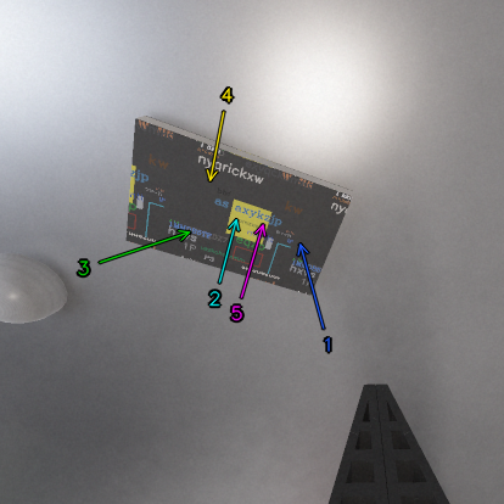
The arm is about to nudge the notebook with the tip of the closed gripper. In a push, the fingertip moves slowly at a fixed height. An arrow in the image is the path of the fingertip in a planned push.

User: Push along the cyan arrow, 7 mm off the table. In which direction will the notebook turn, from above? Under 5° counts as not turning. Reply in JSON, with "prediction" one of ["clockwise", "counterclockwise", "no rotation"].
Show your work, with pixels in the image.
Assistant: The push goes from (219, 282) to (236, 219).
In the image, it goes mostly up.
The center of mass is at (237, 215).
The push's line passes through the center of mass.
Pushing up, through the center of mass, slides it with almost no turn.
Answer: {"prediction": "no rotation"}
